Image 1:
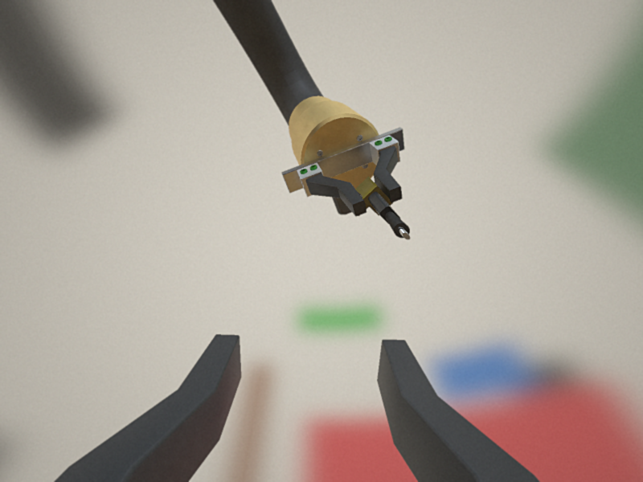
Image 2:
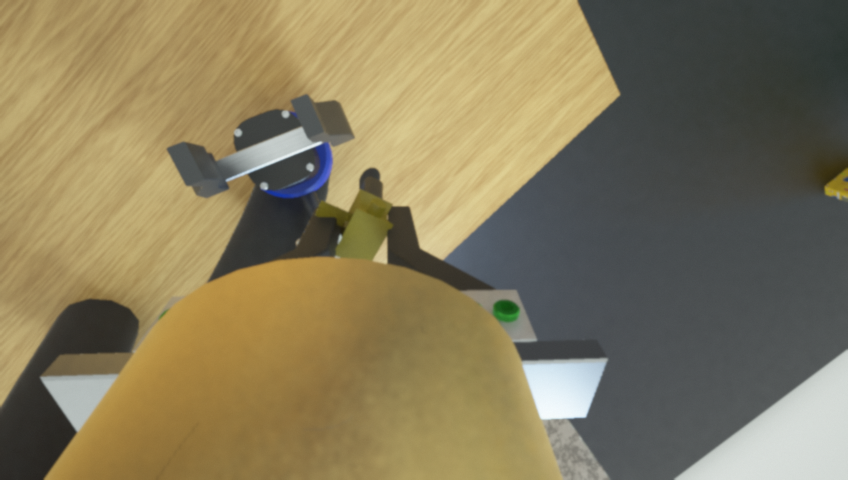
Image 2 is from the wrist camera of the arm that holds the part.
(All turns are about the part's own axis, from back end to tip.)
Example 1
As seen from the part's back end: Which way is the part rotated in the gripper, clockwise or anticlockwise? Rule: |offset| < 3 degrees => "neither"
clockwise
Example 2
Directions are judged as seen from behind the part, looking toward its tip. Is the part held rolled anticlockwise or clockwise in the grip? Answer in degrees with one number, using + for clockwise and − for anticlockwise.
27
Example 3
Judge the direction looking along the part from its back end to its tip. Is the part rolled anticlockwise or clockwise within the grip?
clockwise
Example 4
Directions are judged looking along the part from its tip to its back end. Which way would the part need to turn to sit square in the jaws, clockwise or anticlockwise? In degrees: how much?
27 degrees clockwise
